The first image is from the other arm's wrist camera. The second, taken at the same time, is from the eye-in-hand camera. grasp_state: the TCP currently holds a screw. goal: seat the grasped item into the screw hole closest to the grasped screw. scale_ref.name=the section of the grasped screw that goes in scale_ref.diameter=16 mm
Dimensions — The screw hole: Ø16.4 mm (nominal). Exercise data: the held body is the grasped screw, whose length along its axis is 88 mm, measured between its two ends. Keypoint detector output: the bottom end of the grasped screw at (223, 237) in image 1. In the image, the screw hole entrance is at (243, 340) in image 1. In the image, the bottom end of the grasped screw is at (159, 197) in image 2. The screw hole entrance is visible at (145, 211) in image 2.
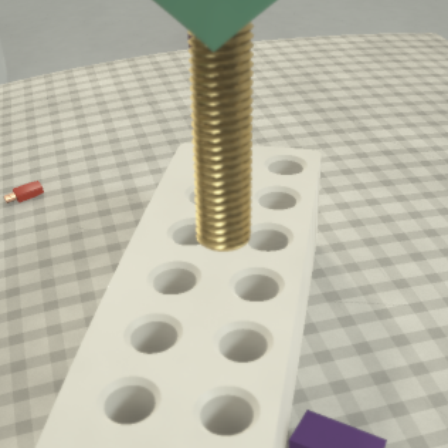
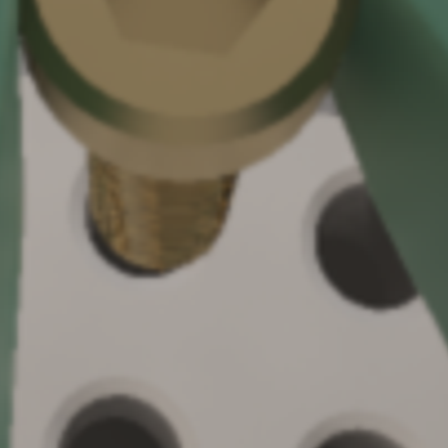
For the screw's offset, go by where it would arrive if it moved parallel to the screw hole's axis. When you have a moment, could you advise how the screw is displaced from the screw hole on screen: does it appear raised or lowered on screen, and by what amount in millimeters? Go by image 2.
Lowered, 4.7 mm

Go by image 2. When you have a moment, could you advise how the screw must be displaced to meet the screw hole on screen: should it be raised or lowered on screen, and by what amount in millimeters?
Raised, 4.7 mm

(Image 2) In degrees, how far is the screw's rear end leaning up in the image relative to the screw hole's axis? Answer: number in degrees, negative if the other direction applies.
1

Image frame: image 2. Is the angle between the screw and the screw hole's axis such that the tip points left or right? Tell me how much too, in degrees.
right, 1 degree
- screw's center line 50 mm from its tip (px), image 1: (221, 75)
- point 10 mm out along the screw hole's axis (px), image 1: (242, 318)
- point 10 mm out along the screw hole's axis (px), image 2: (147, 199)
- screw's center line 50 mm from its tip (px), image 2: (171, 90)
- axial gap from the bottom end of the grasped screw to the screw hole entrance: 41.7 mm
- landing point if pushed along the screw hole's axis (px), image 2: (149, 248)
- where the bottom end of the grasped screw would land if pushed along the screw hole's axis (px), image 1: (228, 341)
